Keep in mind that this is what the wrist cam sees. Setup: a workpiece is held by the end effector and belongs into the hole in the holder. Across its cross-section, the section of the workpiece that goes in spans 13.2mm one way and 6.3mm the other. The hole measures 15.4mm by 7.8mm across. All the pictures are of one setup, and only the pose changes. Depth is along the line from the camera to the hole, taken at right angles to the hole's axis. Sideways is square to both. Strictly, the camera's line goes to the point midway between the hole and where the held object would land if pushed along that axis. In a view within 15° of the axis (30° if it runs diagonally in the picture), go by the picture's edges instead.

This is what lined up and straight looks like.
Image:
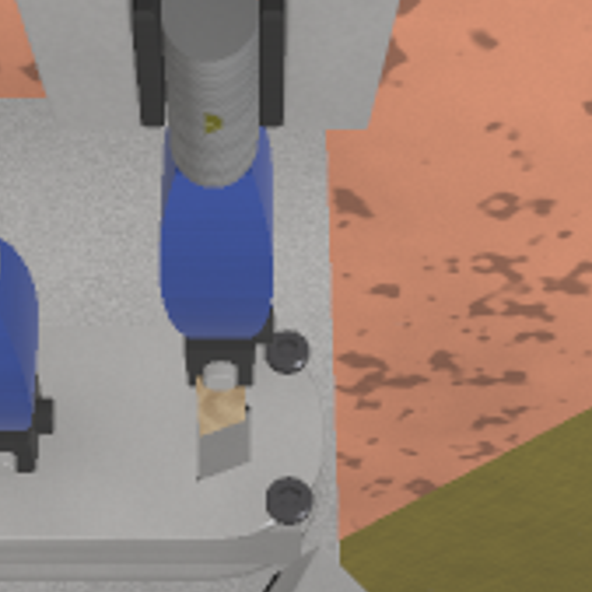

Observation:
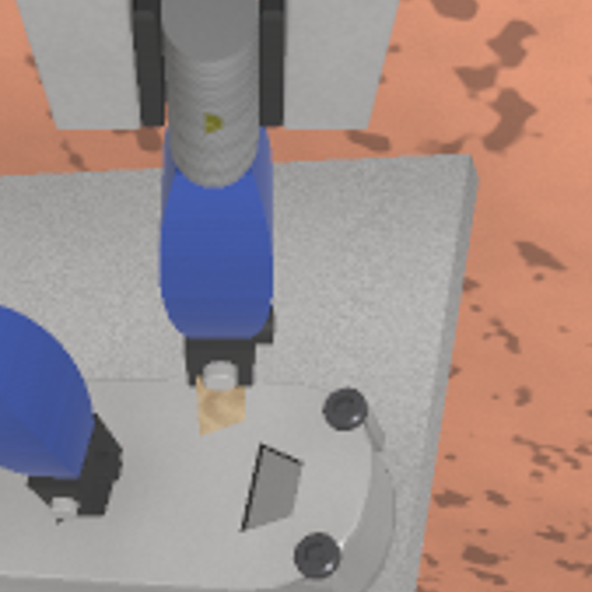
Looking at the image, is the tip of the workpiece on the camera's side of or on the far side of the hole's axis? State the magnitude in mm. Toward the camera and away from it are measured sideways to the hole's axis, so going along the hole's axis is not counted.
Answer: far side, 1.8 mm
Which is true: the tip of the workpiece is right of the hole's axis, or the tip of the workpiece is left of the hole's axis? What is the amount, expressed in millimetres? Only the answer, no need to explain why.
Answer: right, 1.3 mm
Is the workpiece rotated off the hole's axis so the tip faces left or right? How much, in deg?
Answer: left, 14°
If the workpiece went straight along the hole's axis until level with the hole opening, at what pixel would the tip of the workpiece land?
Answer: (275, 474)
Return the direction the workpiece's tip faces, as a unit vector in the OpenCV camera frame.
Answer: [0.00, 0.52, 0.86]

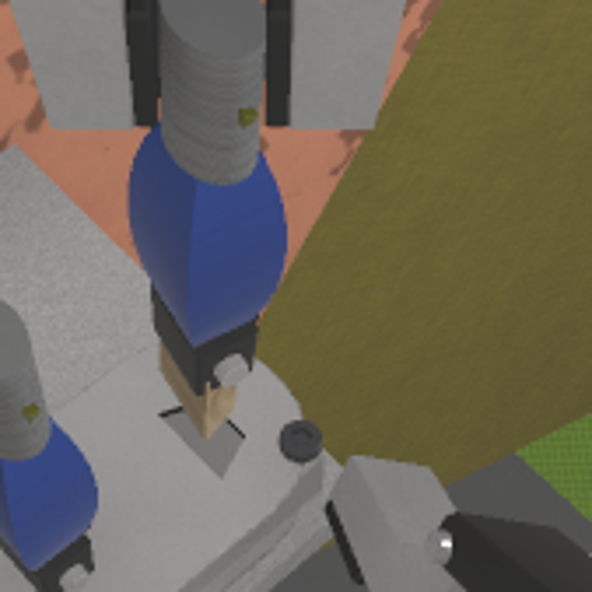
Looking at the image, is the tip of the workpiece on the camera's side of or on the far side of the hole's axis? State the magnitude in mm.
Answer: camera's side, 6.4 mm
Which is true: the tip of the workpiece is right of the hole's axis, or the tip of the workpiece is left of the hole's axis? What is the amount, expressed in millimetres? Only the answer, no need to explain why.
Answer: left, 0.7 mm
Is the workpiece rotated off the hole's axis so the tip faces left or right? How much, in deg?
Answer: left, 2°
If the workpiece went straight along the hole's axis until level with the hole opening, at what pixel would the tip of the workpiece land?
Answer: (205, 469)
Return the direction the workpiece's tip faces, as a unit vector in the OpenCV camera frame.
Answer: [-0.04, 0.52, 0.85]

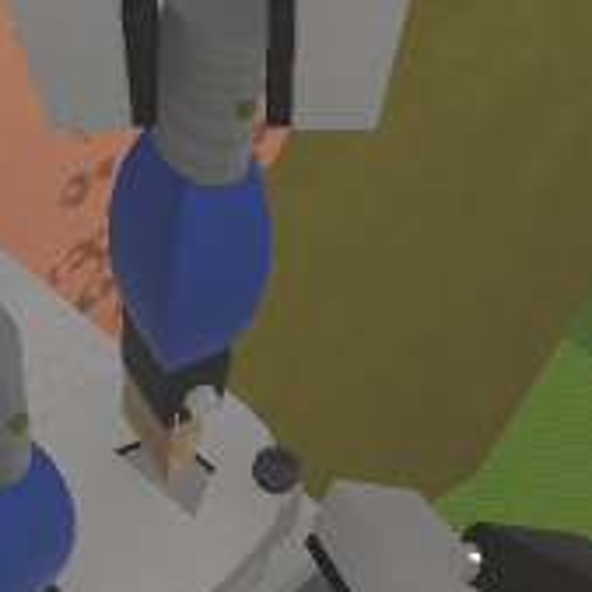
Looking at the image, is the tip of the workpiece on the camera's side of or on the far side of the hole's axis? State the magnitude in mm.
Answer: far side, 1.3 mm
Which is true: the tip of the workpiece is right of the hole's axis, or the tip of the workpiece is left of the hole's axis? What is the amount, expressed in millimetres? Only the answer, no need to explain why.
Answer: left, 1.4 mm
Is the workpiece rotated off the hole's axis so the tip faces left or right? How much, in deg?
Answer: left, 3°
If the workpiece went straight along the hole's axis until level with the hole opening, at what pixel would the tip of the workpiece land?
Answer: (163, 457)
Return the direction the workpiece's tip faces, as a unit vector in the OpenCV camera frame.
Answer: [-0.11, 0.61, 0.79]

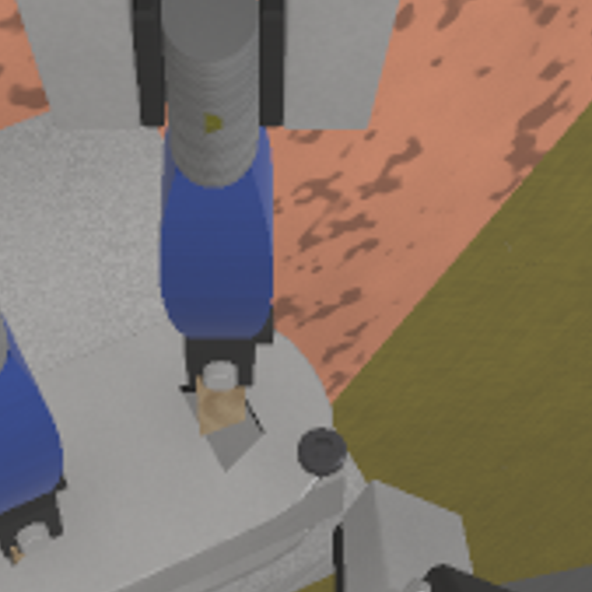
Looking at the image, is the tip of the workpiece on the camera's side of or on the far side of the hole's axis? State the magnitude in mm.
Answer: far side, 2.3 mm
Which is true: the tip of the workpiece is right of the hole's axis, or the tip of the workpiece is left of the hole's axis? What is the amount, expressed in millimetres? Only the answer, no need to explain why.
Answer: left, 0.3 mm
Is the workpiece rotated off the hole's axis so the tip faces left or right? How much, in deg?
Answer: 0°
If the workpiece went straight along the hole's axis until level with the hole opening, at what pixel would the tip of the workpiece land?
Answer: (223, 404)
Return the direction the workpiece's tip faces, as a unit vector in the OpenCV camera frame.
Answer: [0.00, 0.52, 0.86]

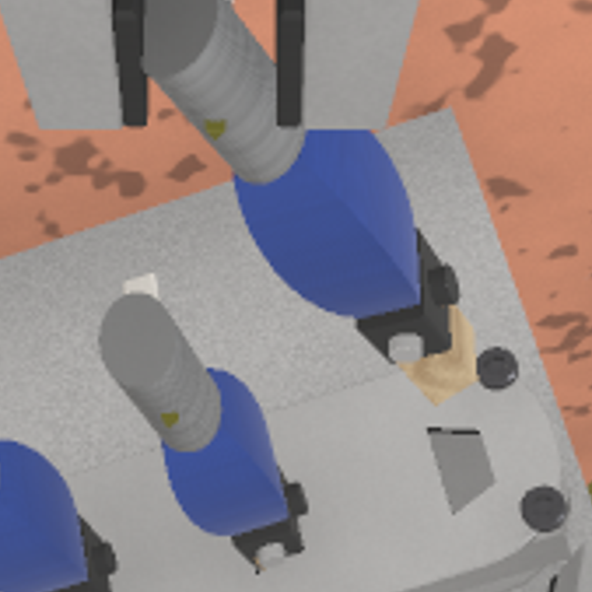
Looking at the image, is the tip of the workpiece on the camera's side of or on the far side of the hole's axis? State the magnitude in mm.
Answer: far side, 1.8 mm
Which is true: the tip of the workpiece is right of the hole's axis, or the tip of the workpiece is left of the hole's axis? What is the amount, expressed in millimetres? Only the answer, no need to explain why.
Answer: right, 3.8 mm
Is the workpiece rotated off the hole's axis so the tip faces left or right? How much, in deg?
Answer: right, 11°
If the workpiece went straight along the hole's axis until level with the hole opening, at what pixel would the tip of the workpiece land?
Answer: (483, 445)
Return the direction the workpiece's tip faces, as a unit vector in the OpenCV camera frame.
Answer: [0.45, 0.44, 0.78]
